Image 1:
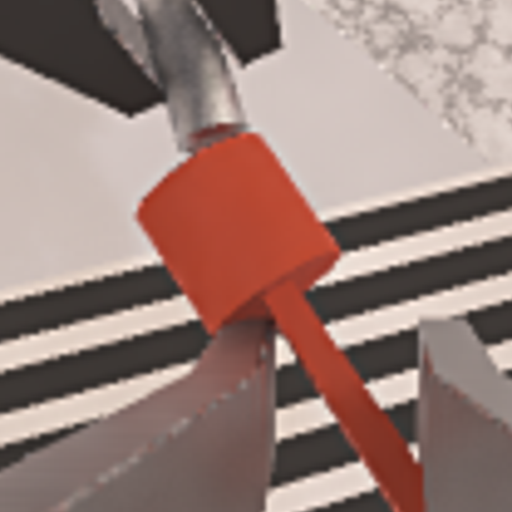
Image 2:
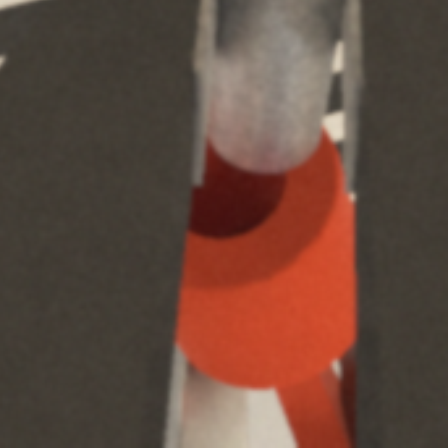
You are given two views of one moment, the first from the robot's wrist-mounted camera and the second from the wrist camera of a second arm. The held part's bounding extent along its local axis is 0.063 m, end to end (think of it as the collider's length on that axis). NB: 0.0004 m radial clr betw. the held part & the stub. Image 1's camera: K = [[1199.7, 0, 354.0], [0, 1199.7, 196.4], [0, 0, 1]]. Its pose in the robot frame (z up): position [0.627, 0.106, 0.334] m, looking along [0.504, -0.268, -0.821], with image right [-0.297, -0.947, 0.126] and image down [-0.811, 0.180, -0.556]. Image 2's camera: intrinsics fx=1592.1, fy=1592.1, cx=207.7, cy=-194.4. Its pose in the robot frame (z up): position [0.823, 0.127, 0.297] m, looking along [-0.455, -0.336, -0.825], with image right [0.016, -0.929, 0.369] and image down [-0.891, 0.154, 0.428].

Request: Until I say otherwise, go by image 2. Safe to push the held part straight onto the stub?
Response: No. Tilt the held part's rear end 16° left and 5° towards the camera, pivoting on its leading end. Move the held part 2.8 mm right and 2.9 mm away from the camera. Then slide it straight on.
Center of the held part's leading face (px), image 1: (200, 178)
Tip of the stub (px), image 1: (215, 144)
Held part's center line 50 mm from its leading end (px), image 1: (395, 471)
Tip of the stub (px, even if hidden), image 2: (262, 130)
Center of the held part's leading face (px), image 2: (225, 182)
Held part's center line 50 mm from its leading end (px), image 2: (315, 406)
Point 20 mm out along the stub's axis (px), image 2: (245, 248)
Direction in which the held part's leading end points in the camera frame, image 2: [-0.22, -0.68, -0.70]
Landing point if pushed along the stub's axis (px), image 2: (229, 151)
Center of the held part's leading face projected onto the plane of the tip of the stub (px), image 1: (190, 147)
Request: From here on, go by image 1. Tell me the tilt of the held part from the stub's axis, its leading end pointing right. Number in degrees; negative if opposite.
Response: -16
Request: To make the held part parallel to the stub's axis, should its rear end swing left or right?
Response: Left
